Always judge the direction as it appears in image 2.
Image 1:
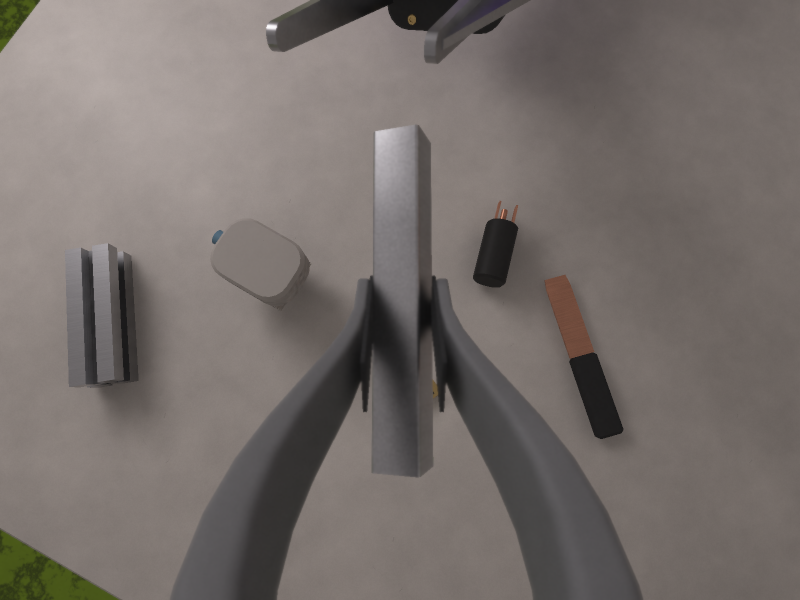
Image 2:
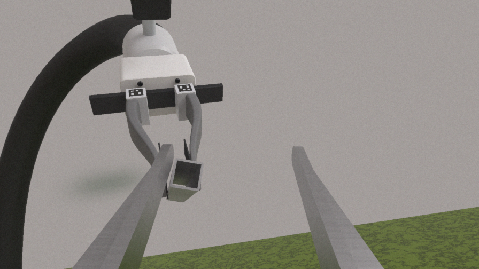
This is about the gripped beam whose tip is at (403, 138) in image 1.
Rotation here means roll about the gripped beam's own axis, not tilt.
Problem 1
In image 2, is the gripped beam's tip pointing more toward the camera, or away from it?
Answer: Toward

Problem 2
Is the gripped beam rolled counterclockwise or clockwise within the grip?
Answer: Clockwise

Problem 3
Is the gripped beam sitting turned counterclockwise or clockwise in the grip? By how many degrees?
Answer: 20° clockwise
